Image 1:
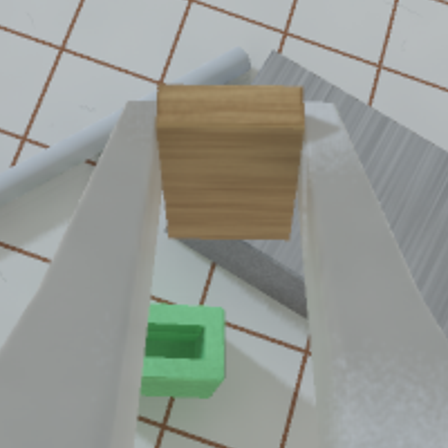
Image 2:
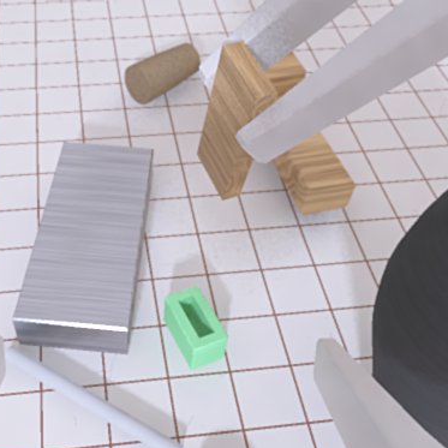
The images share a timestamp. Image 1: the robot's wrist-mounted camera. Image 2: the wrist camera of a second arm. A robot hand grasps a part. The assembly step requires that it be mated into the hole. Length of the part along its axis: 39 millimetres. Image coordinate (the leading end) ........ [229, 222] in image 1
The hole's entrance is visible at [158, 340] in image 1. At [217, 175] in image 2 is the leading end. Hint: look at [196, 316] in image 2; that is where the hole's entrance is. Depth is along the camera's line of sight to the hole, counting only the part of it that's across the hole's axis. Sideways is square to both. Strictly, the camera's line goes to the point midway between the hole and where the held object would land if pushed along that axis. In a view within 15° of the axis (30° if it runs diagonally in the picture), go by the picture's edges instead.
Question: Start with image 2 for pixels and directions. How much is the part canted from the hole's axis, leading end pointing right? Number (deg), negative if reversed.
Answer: -5
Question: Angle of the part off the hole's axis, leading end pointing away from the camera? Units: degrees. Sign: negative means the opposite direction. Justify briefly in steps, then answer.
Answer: Leading end at [217, 175]
30 mm back along its center line: [240, 97]
If it were straight, that would be at [231, 83]
The difference has a component of 11.2 px towards the camera
At about 2.41 px/mm, that's 11.2 / 2.41 = 4.6 mm
Its rear end leans asin(4.6 / 30) = 9° that way, so its leading end points away from the camera
Answer: 9
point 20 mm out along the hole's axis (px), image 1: [173, 311]
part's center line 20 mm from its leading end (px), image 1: [229, 168]
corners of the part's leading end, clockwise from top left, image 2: [198, 155], [212, 151], [237, 195], [222, 200]
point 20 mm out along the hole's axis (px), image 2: [200, 284]
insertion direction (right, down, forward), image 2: [-0.02, 0.60, 0.80]
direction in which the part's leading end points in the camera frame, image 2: [-0.09, 0.46, 0.88]
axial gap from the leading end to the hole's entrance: 70.0 mm
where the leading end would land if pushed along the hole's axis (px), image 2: [197, 313]
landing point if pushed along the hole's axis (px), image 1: [162, 345]
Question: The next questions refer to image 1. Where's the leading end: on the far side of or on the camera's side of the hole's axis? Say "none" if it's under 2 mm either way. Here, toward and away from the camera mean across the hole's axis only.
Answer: none
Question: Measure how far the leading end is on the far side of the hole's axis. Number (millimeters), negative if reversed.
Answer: -0.5
